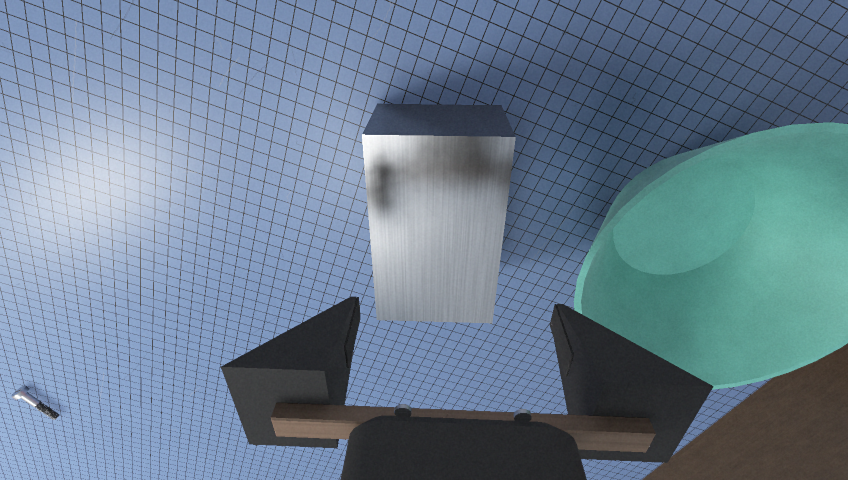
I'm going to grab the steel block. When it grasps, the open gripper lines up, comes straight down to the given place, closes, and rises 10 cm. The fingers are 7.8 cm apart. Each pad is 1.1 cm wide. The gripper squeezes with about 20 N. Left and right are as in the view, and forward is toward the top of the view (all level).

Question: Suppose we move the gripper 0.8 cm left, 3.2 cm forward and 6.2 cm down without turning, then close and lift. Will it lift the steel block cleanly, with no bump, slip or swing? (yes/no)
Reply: no

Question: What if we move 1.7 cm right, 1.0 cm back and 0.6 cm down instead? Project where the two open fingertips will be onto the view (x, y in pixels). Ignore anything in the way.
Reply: (404, 317) and (585, 324)

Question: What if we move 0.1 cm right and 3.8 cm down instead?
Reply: (374, 255) and (536, 260)

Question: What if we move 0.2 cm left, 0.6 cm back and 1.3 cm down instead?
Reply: (362, 297) and (539, 303)

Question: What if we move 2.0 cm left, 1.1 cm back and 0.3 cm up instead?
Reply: (313, 331) and (500, 338)

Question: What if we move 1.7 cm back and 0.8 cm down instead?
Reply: (365, 324) and (541, 331)

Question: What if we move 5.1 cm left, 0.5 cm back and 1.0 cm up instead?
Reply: (231, 330) and (425, 338)

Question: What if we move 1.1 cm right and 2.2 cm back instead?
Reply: (388, 346) and (568, 353)

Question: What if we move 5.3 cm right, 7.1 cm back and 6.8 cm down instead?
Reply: (469, 321) and (593, 325)
